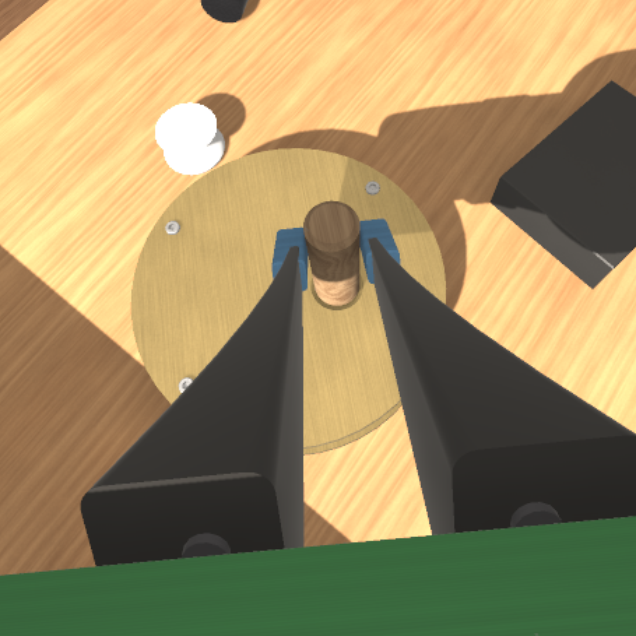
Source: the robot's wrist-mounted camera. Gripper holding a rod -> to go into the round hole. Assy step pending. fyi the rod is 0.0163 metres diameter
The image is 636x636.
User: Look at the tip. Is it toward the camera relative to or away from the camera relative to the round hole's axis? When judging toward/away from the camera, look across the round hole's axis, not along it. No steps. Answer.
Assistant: toward

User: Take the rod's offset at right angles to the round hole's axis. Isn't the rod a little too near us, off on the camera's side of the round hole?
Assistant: Yes

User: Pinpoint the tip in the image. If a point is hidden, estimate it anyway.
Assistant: (337, 285)

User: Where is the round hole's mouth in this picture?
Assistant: (337, 285)

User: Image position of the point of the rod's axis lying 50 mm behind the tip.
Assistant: (331, 225)

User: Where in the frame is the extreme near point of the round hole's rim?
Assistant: (339, 306)

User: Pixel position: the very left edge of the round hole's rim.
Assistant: (314, 287)

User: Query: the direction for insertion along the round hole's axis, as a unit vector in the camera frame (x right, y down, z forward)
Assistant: [0.07, 0.45, 0.89]

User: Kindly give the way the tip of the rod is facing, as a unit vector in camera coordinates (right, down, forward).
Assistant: [0.07, 0.45, 0.89]

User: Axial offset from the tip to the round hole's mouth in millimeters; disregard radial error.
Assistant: 2 mm

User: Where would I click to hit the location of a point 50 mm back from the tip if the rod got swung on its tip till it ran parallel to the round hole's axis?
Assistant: (331, 225)

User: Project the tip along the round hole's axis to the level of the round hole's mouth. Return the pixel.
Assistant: (337, 287)
